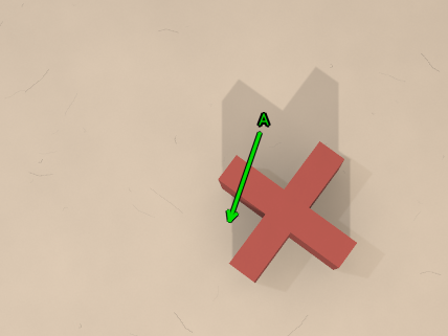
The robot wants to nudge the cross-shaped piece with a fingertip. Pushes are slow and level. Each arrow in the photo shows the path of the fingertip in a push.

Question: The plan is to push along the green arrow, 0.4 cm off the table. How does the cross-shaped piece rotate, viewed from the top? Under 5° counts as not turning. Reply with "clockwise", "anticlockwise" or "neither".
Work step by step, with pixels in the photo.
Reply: The push goes from (259, 133) to (229, 220).
In the photo, it goes mostly down.
The center of mass is at (286, 214).
The push's line passes left of the center of mass.
Pushing down, left of the center of mass, turns it counterclockwise.
Answer: anticlockwise
